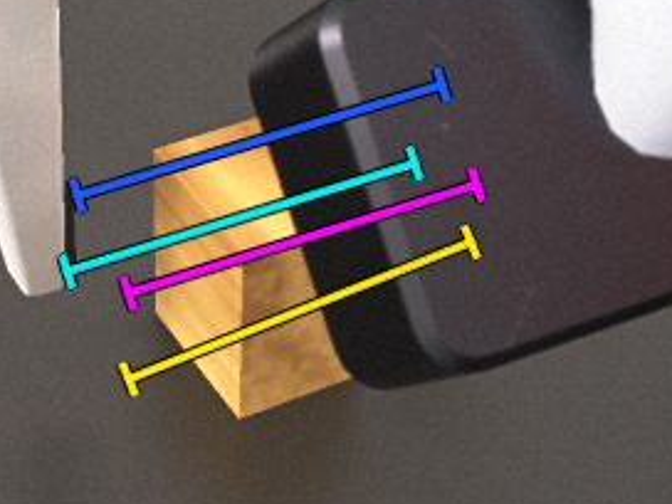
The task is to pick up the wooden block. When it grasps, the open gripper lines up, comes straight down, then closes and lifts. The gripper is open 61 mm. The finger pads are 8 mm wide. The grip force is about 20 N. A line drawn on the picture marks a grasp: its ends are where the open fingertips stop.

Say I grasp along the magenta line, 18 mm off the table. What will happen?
It's held firmly, and lifts cleanly.
